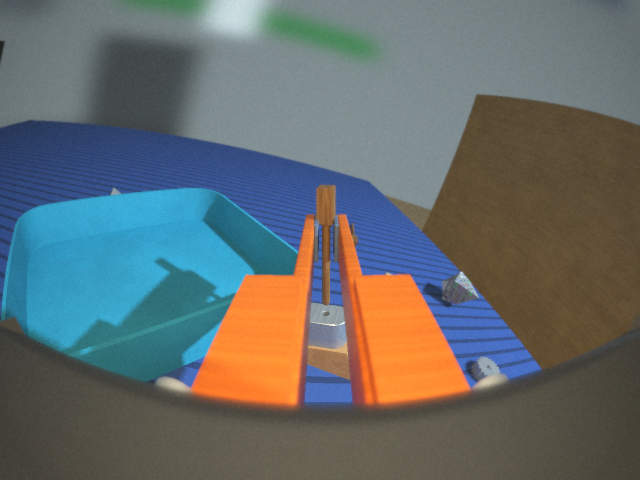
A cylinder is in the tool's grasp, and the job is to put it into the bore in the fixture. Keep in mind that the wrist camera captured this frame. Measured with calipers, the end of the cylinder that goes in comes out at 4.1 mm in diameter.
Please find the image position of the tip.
(325, 304)
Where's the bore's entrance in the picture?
(325, 313)
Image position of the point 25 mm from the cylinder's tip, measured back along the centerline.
(326, 264)
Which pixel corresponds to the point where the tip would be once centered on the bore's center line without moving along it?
(325, 303)
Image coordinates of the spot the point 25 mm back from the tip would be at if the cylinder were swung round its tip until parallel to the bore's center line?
(326, 263)
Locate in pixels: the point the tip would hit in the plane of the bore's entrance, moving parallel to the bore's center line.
(325, 314)
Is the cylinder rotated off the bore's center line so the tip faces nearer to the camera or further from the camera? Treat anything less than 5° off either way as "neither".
neither
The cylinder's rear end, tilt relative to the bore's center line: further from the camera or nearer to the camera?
nearer
